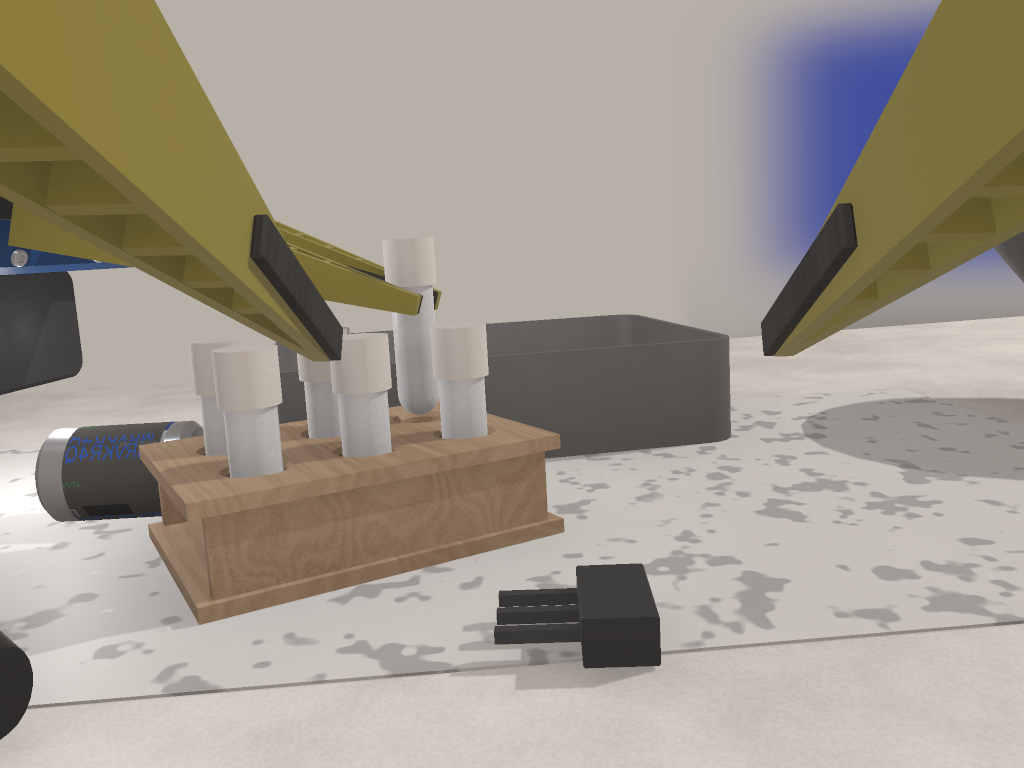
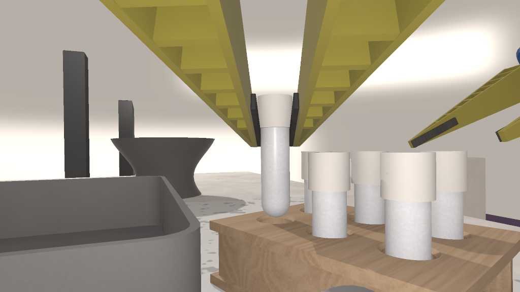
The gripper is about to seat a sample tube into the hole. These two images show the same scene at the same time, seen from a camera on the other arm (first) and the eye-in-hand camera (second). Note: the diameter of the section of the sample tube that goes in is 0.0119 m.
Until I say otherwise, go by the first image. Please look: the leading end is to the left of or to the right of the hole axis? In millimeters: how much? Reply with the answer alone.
0 mm
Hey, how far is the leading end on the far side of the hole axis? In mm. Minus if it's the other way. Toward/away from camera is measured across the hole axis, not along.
0
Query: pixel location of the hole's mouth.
(421, 417)
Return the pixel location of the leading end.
(420, 413)
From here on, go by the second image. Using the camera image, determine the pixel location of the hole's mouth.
(275, 219)
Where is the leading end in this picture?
(275, 216)
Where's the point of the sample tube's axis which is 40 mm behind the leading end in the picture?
(274, 120)
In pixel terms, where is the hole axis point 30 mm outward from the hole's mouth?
(275, 147)
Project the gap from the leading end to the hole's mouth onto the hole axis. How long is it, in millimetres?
1 mm
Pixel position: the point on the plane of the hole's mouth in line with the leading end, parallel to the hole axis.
(275, 219)
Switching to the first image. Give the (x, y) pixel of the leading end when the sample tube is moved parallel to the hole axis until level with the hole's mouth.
(420, 417)
